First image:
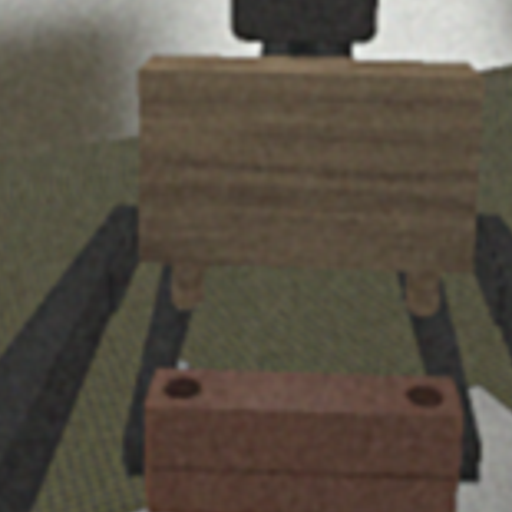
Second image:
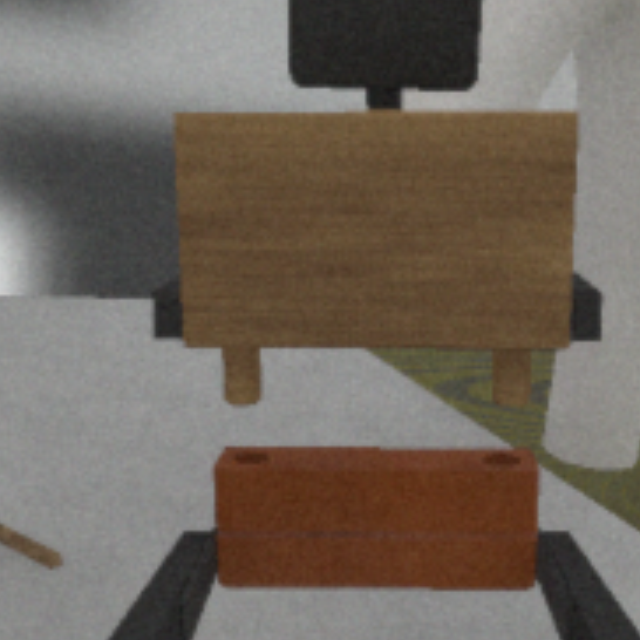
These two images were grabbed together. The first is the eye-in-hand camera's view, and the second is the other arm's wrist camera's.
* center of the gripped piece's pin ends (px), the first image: [304, 305]
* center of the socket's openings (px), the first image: [303, 391]
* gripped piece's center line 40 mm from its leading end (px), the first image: [309, 109]
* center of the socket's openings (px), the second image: [376, 458]
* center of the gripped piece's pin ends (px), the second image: [376, 402]
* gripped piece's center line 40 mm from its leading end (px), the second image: [376, 168]
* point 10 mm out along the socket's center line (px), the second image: [376, 406]
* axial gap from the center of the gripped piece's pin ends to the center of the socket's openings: 13.2 mm
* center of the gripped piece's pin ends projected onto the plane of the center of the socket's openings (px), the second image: [376, 473]
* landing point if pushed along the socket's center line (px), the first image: [303, 366]
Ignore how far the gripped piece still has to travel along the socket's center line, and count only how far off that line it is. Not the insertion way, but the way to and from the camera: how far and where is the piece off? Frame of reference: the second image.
8.3 mm too close to the camera
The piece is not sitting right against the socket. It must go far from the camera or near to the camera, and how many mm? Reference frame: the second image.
Far from the camera, by 8.3 mm.
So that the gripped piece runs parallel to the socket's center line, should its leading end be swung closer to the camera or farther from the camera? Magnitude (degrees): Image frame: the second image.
0 degrees
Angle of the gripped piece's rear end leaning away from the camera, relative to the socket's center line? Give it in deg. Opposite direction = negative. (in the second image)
0
